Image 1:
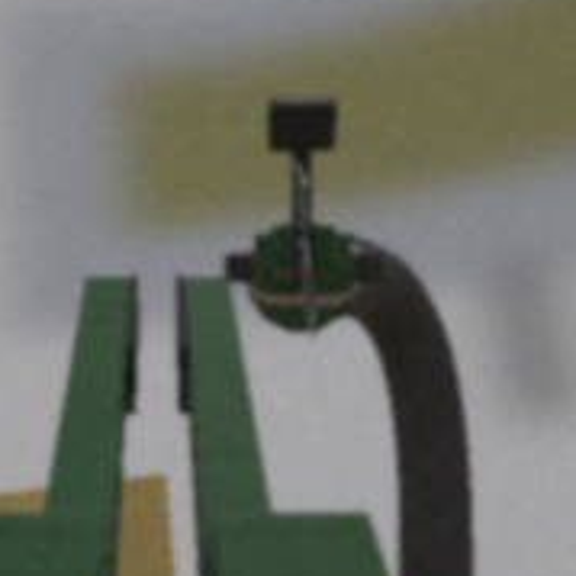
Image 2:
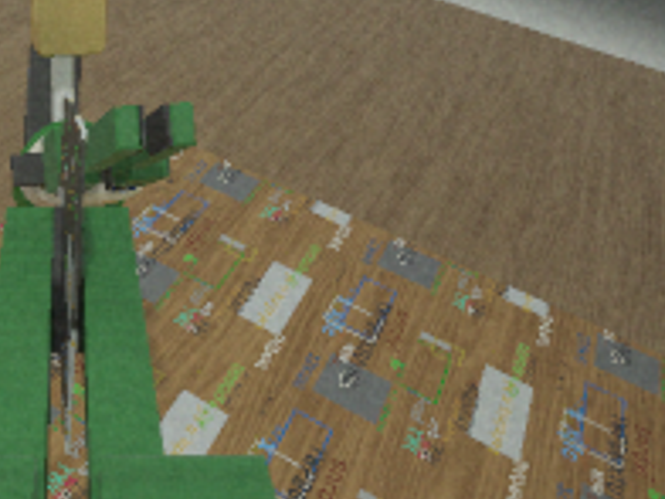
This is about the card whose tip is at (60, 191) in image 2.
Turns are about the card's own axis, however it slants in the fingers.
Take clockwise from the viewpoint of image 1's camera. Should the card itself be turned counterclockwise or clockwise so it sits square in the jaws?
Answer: clockwise
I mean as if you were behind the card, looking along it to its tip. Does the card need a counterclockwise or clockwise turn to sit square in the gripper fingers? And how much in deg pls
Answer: counterclockwise, 3 deg
